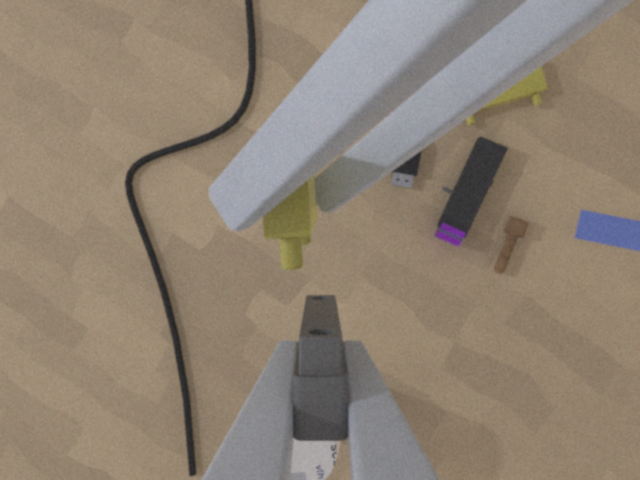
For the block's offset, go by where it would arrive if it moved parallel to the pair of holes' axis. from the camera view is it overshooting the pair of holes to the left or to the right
to the left

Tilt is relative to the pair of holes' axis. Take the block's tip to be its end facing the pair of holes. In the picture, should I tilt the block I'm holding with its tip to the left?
Yes

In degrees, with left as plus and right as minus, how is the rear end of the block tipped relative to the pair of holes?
+3°

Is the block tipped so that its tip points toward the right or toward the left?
Its tip points toward the right.

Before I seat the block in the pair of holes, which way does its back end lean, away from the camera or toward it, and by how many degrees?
Toward the camera, by 3 degrees.
